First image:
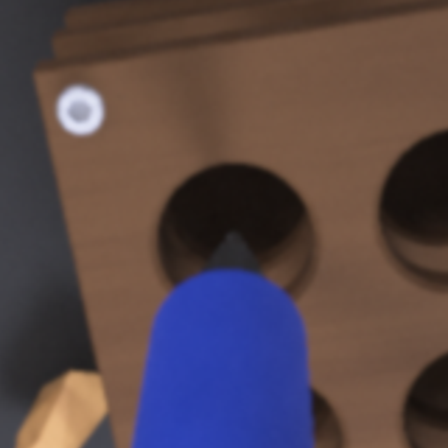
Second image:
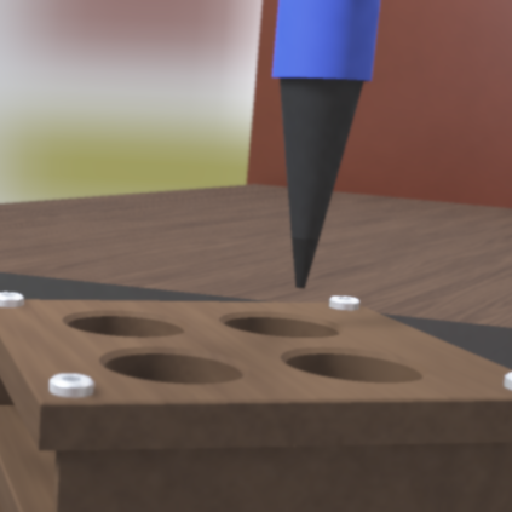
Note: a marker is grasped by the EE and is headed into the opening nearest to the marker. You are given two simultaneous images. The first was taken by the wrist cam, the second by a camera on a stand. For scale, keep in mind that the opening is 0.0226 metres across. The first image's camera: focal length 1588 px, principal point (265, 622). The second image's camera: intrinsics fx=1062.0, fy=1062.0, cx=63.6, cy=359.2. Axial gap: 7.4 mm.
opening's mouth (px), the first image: (235, 243)
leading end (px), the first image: (234, 238)
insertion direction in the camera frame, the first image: [0.00, -0.52, 0.86]
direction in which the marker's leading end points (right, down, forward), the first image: [0.00, -0.52, 0.86]
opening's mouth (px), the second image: (281, 324)
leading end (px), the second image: (300, 287)
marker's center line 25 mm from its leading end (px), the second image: (313, 158)
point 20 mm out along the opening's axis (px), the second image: (291, 222)
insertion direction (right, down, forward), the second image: [-0.05, 0.97, 0.24]
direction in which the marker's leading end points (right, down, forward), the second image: [-0.05, 0.97, 0.24]
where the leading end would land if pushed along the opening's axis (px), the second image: (296, 324)
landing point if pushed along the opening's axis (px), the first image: (235, 222)
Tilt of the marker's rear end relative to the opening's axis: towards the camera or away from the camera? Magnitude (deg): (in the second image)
0.0 deg
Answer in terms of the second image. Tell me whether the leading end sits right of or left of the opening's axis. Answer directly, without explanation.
right
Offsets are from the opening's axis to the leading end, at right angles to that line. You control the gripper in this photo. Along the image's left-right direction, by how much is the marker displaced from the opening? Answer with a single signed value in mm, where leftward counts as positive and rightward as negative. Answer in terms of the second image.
-3 mm
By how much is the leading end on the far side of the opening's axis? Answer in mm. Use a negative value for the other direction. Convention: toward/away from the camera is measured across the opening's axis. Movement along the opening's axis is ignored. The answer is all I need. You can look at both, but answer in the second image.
+1
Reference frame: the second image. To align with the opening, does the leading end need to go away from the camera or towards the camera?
towards
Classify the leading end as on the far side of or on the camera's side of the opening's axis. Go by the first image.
camera's side
